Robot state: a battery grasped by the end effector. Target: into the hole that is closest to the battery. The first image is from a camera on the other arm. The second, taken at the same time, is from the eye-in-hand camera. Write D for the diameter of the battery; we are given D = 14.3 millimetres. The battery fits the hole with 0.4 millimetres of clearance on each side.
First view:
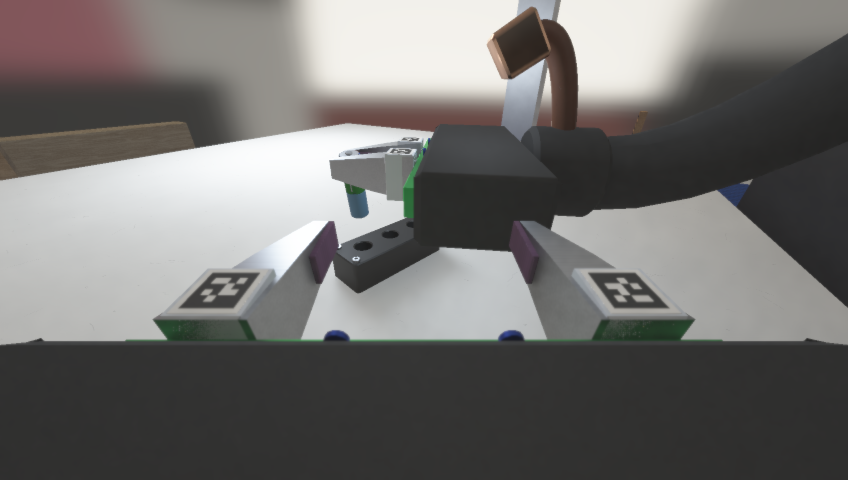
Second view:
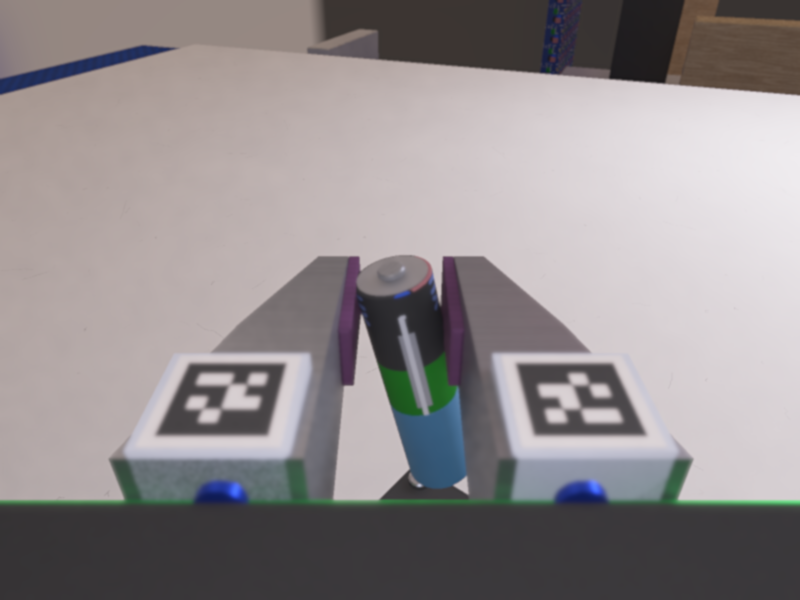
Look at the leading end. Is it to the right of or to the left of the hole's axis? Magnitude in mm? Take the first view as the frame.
Right, 0.1 mm

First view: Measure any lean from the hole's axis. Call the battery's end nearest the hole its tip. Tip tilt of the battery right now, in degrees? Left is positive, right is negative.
-4°

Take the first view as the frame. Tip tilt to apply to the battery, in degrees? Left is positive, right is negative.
+4°

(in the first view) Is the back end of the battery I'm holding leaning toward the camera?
Yes.

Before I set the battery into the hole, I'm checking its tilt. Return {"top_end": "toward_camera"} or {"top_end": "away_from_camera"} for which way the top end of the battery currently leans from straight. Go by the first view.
{"top_end": "toward_camera"}

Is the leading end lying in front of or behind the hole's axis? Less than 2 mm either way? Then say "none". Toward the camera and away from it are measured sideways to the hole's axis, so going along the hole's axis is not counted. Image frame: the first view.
In front

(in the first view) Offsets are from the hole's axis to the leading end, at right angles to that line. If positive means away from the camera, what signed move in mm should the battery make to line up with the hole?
+2.8 mm

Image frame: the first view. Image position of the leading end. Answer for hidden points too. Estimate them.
[360, 213]

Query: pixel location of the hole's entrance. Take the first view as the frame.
[363, 245]

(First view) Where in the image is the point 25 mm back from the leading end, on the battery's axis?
[354, 186]

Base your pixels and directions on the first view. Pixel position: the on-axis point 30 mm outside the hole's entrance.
[359, 213]

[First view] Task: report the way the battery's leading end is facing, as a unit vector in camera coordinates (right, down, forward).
[0.00, 0.75, 0.66]

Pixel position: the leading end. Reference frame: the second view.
[441, 462]

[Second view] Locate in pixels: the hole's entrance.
[446, 544]

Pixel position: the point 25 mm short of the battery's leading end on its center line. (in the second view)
[419, 379]

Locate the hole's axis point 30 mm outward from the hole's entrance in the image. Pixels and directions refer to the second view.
[452, 463]

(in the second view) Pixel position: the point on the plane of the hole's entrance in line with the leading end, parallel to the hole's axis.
[436, 548]

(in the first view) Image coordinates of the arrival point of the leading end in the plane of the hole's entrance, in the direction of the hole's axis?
[363, 247]
